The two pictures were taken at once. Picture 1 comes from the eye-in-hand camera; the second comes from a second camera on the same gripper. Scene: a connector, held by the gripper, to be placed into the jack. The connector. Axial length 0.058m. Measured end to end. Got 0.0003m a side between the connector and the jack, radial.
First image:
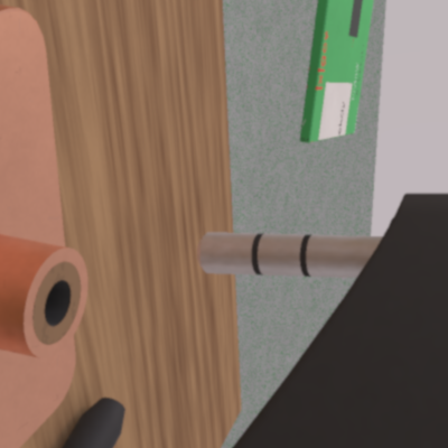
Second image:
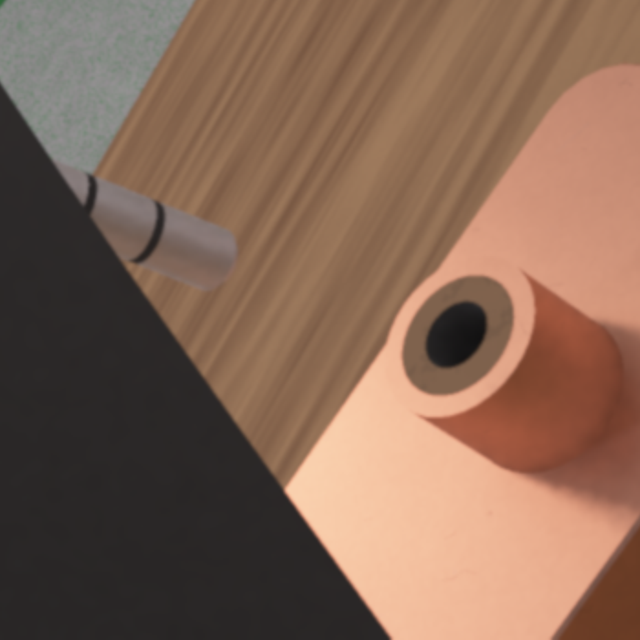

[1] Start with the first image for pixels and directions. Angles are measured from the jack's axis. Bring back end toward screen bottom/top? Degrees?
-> Toward screen bottom, 9°
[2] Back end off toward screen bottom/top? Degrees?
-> Toward screen top, 9°
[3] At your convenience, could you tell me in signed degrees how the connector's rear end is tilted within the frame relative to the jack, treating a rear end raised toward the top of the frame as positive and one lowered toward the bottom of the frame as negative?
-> +9°
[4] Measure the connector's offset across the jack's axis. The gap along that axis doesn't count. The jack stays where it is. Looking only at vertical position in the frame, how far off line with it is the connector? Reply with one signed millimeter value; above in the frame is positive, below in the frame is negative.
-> +11.8 mm
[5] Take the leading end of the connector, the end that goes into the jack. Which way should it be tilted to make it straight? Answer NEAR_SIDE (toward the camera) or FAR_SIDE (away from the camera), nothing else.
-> NEAR_SIDE
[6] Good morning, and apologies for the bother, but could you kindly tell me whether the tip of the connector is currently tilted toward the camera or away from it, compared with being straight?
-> Away
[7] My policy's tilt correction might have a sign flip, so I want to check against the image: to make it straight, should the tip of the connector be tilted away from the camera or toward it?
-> The tip should be tilted toward the camera.
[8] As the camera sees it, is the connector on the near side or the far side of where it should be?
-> the far side
